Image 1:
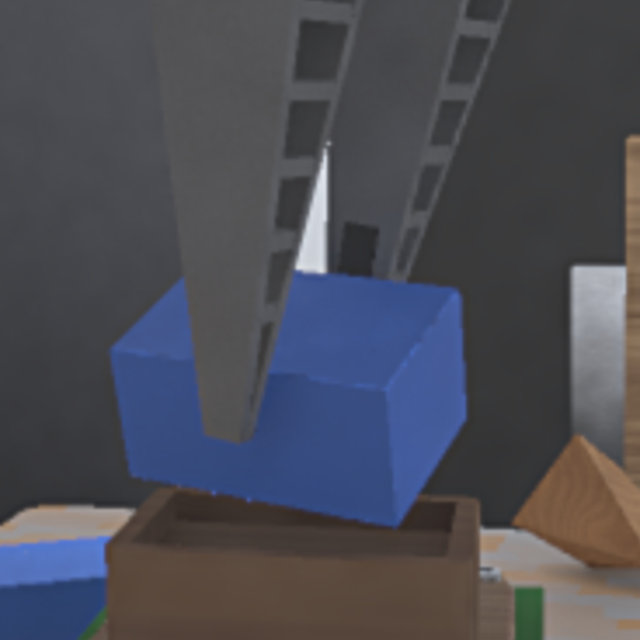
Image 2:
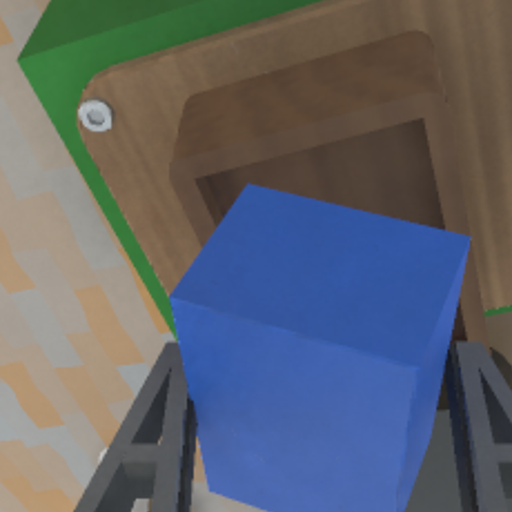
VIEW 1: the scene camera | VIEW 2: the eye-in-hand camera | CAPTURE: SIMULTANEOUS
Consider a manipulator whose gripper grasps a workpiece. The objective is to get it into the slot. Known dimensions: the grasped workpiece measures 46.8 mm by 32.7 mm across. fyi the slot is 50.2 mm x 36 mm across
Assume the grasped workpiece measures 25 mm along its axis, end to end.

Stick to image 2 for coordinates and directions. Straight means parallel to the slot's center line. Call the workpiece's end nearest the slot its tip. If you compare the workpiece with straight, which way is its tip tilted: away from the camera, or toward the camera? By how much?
Toward the camera, 3 degrees
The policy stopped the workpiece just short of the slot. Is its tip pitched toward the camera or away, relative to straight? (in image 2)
Its tip is pitched toward the camera.
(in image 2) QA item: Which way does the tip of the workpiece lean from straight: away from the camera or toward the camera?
The tip leans 3° toward the camera.
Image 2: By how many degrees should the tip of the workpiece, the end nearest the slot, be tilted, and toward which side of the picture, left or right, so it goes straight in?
21° to the left
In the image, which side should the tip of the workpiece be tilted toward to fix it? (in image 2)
Left
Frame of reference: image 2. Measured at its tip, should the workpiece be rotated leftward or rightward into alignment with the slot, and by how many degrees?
Leftward, 21°
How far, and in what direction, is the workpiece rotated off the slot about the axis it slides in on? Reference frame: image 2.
17 degrees clockwise
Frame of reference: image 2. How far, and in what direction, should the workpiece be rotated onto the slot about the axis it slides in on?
17 degrees counterclockwise
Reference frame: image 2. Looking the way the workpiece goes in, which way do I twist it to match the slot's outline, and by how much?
Counterclockwise, 17°
